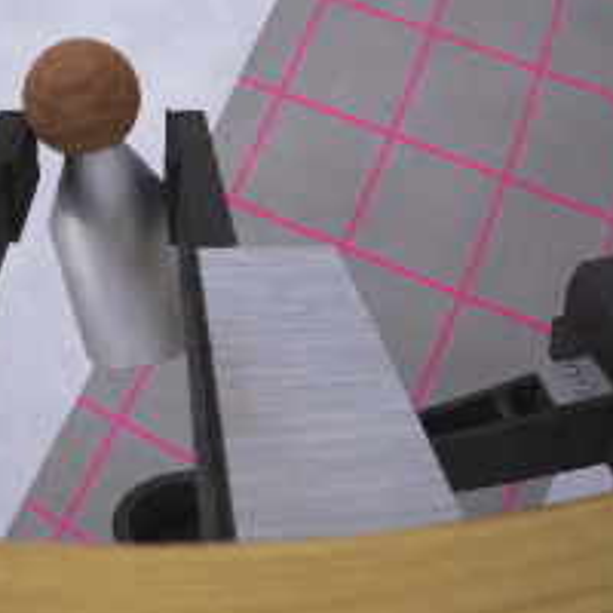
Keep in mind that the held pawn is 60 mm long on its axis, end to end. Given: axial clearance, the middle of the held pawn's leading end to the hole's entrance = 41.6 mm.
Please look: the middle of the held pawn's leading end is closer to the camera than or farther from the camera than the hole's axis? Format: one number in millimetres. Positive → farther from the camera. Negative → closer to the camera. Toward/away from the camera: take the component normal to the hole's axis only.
10.3
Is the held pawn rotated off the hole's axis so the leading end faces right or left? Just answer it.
right
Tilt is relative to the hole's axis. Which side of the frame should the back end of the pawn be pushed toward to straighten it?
Right
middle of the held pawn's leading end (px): (146, 339)
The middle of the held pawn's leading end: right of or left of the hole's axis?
left
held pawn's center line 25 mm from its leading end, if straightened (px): (140, 225)
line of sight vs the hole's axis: 44°
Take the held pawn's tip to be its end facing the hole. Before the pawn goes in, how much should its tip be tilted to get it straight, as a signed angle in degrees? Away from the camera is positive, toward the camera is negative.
+7°
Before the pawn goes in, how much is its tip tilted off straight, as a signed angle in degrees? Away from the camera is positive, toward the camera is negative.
-7°
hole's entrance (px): (189, 520)
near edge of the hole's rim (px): (192, 564)
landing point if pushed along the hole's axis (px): (153, 490)
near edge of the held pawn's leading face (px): (144, 367)
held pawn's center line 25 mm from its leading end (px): (114, 223)
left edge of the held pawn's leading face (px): (89, 351)
